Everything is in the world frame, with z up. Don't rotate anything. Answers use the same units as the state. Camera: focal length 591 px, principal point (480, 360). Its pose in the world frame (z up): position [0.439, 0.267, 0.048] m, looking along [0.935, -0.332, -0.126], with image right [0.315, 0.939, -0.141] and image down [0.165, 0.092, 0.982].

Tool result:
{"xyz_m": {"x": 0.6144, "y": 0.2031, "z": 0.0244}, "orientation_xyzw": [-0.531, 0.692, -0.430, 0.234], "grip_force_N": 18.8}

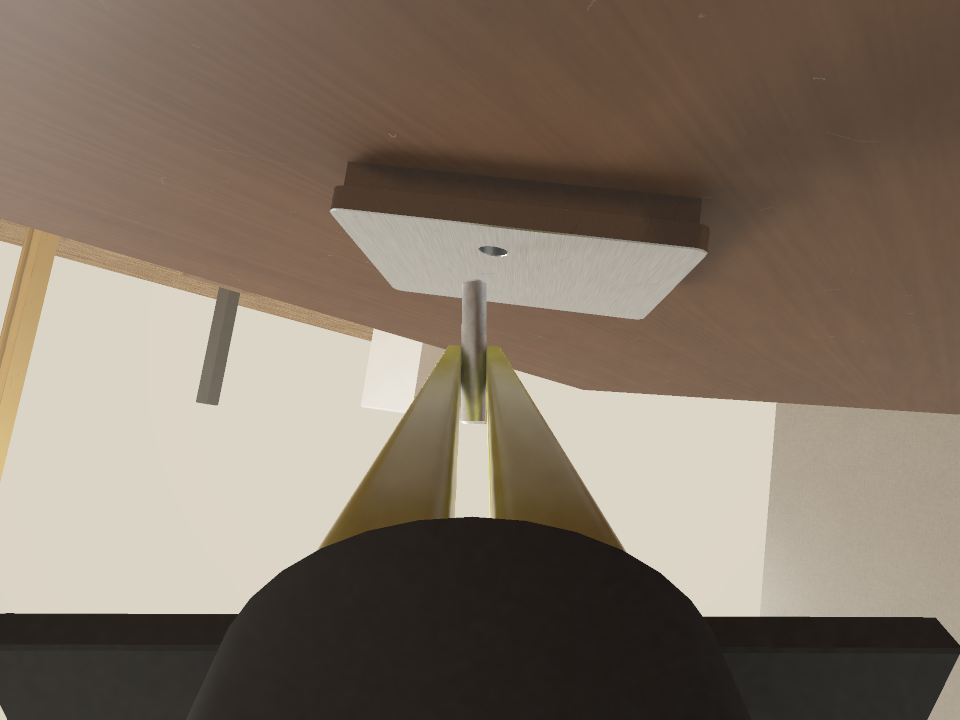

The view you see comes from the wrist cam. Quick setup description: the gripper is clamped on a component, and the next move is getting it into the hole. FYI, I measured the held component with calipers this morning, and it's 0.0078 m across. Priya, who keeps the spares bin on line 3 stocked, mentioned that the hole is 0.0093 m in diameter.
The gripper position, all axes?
{"x": 0.6144, "y": 0.2031, "z": 0.0244}
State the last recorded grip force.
18.8 N
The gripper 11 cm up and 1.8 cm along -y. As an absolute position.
{"x": 0.6144, "y": 0.1851, "z": 0.1344}
